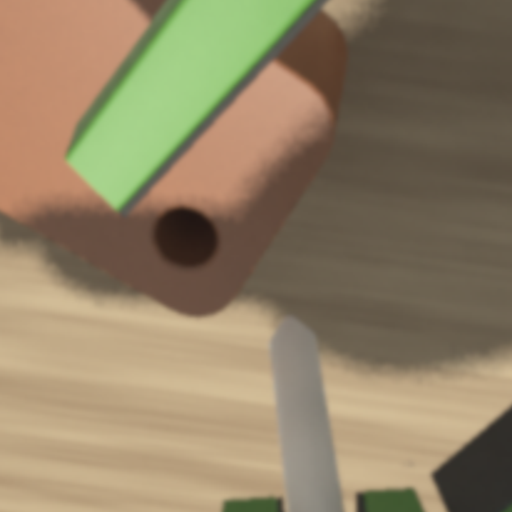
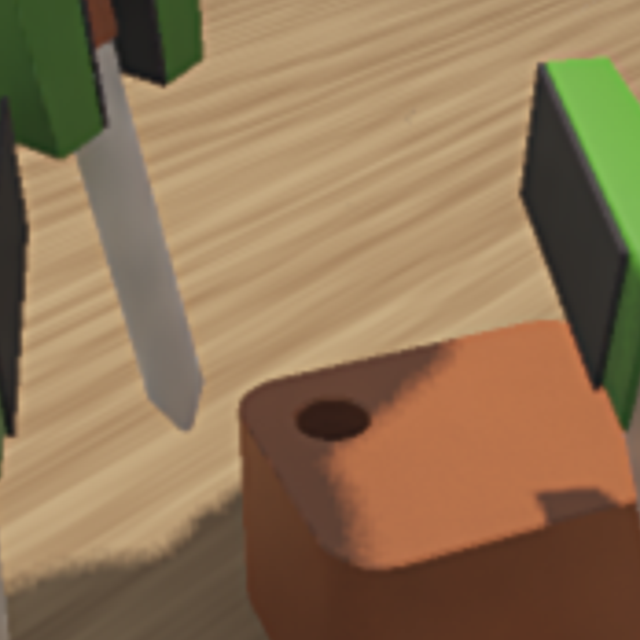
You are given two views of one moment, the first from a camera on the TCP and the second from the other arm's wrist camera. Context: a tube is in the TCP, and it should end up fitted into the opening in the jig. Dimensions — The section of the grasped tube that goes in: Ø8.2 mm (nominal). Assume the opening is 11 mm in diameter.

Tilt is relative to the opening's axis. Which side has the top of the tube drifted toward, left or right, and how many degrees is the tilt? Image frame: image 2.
Left, 9°
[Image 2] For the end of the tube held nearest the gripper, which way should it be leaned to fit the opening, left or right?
right
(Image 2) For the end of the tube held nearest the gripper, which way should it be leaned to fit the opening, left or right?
right
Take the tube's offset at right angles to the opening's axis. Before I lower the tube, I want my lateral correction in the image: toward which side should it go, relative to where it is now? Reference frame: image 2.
The right.
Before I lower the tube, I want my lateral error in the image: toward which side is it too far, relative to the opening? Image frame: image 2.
The left.
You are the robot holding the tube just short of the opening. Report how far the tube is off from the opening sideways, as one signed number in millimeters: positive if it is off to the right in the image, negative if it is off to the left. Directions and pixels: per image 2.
-21 mm
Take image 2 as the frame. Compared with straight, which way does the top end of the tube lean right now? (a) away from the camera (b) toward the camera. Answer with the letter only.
b
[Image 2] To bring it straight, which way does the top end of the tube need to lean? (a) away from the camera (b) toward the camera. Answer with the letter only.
a
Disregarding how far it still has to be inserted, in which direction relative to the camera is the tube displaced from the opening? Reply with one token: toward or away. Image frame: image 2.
toward
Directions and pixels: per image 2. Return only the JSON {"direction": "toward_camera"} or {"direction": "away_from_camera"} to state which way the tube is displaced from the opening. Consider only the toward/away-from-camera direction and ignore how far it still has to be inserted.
{"direction": "toward_camera"}
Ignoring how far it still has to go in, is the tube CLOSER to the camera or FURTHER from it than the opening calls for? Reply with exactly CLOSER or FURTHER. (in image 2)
CLOSER
